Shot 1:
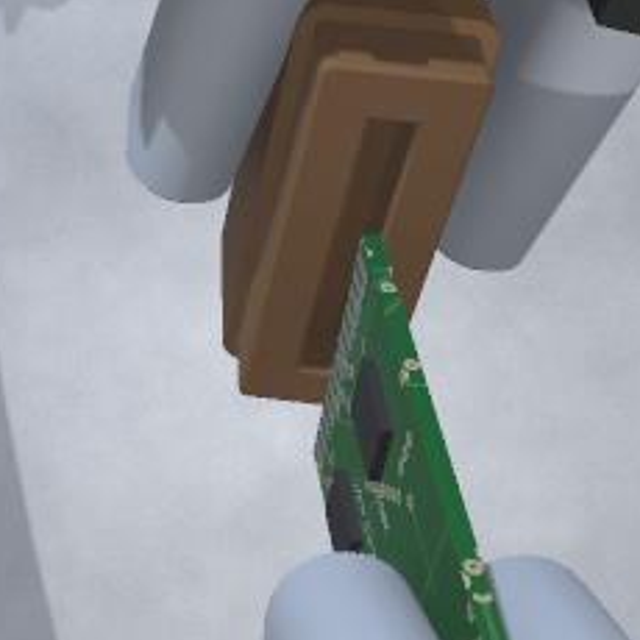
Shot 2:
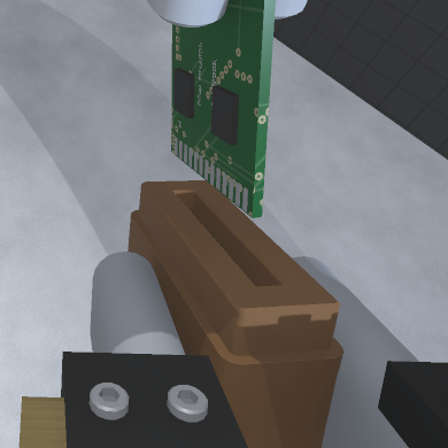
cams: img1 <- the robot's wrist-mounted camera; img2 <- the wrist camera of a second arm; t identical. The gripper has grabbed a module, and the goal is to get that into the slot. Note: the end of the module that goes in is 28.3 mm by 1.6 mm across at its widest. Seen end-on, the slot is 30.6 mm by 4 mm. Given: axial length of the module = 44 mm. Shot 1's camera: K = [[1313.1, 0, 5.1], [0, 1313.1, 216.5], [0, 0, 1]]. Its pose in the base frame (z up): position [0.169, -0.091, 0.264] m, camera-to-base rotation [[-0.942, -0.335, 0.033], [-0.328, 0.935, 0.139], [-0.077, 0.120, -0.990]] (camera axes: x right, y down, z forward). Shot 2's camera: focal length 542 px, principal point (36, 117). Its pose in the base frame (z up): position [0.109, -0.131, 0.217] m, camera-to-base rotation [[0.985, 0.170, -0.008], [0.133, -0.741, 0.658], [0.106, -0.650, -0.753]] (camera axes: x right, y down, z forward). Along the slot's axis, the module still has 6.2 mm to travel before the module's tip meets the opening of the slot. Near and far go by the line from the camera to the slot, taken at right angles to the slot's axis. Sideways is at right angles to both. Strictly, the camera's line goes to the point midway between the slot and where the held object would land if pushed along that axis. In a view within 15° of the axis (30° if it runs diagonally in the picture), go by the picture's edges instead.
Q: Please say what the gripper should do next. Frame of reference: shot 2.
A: Swing the module's rear end 4.8 deg right and 2.7 deg away from the camera, pivoting on its tip. Roll it 3.5 deg clockwise, as seen from its rear end. Shift the module 3 mm right and 5 mm toward the camera. Then guide it straight in.
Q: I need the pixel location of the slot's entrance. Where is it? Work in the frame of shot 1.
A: (353, 257)
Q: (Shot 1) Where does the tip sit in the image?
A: (343, 349)
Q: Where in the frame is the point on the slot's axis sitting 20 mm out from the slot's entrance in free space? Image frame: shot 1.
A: (375, 420)
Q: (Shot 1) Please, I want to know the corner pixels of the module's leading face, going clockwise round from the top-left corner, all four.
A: (361, 233), (380, 233), (328, 449), (312, 449)
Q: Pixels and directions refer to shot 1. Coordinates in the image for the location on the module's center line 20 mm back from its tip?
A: (389, 528)
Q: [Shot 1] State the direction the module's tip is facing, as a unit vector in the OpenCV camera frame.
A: [0.02, -0.64, 0.77]
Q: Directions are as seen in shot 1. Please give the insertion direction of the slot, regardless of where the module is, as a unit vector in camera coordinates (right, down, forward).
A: [0.11, -0.64, 0.76]
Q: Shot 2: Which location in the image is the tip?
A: (210, 180)
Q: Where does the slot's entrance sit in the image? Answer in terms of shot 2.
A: (220, 229)
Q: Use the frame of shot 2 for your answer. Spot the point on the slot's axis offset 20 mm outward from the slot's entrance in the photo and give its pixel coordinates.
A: (236, 113)
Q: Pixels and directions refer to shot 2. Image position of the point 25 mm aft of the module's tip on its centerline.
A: (214, 35)
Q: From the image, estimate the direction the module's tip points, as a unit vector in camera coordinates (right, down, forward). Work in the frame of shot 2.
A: [0.07, 0.95, 0.30]
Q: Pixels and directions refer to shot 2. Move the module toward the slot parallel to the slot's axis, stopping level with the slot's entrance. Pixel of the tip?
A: (206, 213)
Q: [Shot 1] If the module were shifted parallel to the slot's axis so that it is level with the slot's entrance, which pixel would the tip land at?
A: (338, 303)
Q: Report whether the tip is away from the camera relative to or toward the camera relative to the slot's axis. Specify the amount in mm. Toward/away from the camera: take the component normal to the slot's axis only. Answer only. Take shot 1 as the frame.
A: Away, 6 mm
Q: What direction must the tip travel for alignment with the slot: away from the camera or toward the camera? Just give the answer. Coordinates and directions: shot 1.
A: Toward
